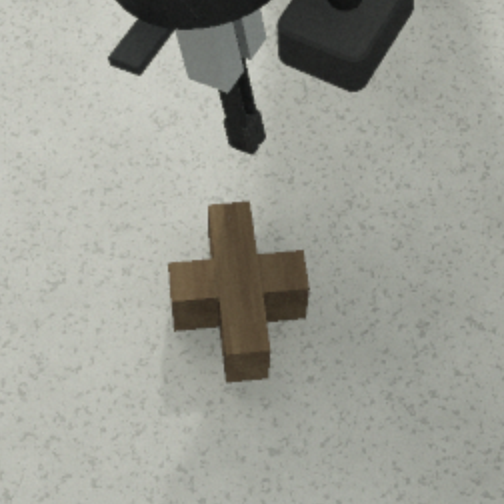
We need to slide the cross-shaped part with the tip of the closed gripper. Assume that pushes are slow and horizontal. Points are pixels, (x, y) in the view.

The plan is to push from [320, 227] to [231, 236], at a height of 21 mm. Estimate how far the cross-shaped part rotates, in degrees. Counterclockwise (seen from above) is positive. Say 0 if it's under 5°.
25
